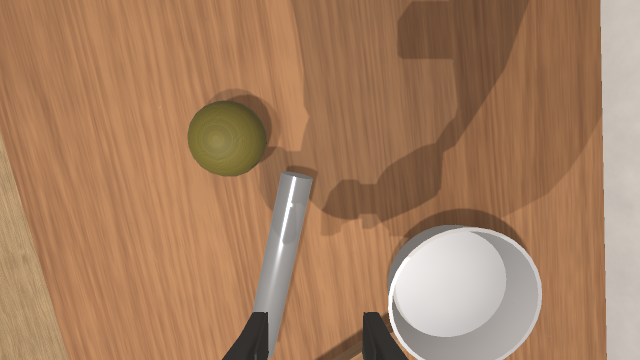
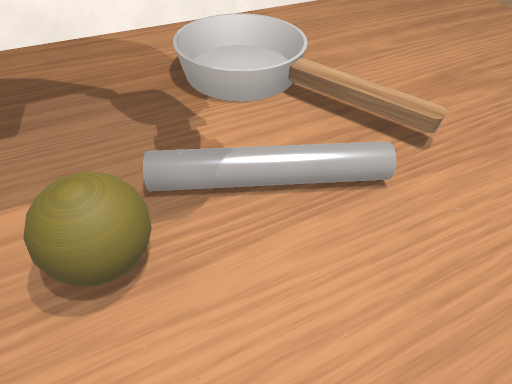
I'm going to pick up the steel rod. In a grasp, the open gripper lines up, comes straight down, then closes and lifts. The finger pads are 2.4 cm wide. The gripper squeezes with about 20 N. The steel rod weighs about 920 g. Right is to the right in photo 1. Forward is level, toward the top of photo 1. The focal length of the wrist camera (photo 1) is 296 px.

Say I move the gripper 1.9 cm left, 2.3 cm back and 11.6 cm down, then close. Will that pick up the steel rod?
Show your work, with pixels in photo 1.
Open fingertips: (268, 274) and (322, 274)
Their height above the table: 2.1 cm
Way in: a finger hits the steel rod at (267, 290).
Answer: No.
